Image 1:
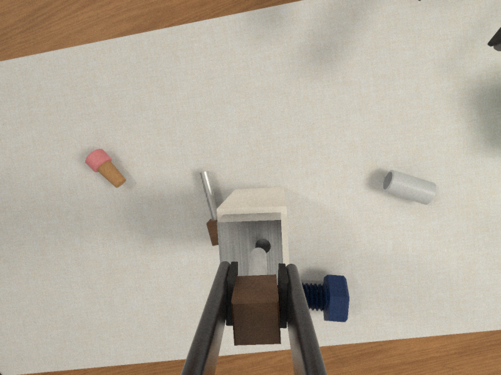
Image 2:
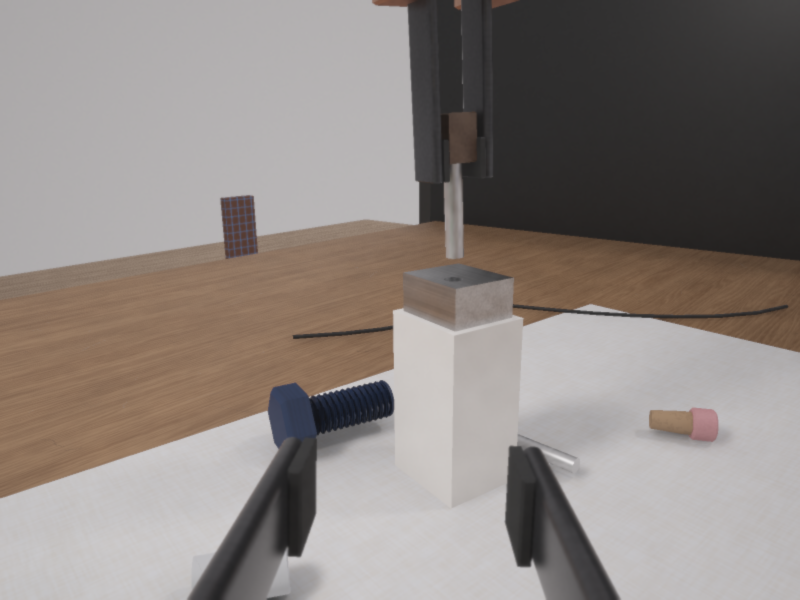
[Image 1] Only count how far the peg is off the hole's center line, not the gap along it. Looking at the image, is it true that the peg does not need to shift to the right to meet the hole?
No

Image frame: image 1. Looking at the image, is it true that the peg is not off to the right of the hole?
Yes

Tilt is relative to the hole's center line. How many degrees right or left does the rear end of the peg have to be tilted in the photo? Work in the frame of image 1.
3° left.

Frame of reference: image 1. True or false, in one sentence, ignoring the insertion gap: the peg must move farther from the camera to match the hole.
False, it must not move farther from the camera.

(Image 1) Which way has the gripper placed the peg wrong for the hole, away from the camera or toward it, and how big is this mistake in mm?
Away from the camera, 1.6 mm.
